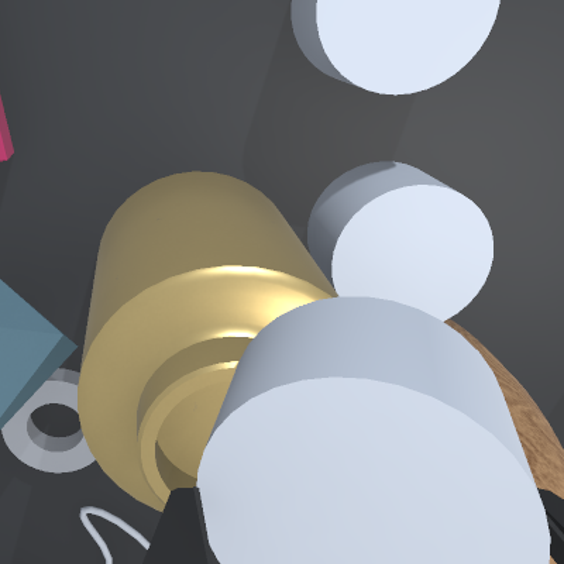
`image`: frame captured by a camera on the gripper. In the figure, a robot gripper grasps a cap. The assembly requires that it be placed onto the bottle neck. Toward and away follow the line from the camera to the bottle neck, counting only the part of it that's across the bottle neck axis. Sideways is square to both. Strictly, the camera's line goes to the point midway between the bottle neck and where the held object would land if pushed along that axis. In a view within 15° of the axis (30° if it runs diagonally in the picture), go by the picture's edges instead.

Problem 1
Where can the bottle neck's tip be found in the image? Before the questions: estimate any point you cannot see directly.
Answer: [237, 451]

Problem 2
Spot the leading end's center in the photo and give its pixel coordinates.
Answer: [359, 414]

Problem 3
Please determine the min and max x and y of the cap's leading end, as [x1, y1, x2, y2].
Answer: [232, 295, 506, 523]

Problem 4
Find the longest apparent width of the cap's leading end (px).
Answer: 277 px

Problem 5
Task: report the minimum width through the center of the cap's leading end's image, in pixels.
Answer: 222 px

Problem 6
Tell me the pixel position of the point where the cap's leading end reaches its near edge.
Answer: [324, 298]

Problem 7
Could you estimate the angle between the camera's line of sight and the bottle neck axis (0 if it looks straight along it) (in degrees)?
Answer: 39°

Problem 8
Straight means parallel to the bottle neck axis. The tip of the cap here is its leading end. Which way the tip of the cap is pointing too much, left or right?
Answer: It points too much to the right.

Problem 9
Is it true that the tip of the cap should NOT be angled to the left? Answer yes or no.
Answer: no

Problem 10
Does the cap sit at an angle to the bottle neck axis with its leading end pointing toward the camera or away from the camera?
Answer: Away

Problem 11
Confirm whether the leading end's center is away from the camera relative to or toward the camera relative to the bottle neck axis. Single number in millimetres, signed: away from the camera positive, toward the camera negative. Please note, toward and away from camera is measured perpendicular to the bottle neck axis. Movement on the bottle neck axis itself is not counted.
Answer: -7.2
